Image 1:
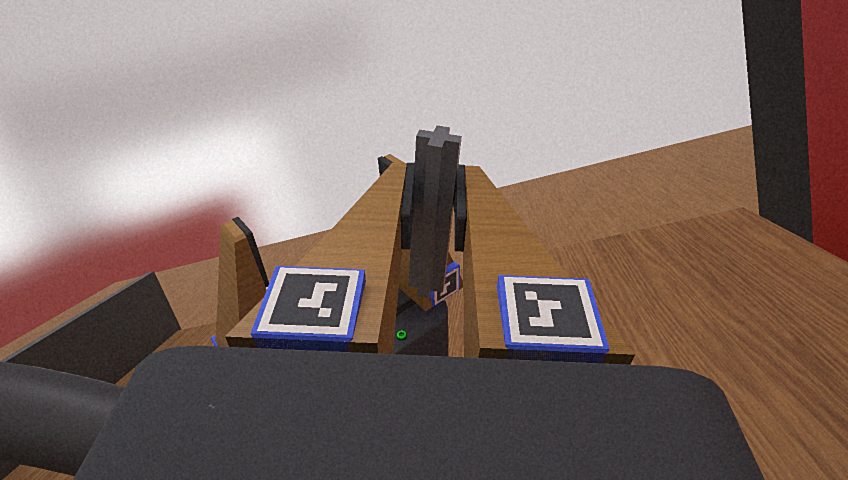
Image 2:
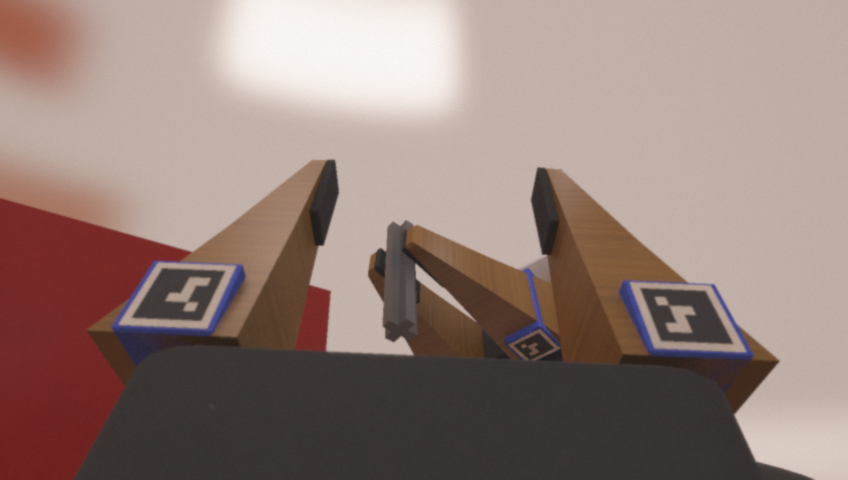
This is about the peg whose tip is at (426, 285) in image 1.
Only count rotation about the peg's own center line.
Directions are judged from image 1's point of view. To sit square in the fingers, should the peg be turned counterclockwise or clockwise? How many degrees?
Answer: 11° counterclockwise
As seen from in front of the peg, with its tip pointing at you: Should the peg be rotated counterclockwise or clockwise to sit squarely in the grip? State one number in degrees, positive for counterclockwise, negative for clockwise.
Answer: -11
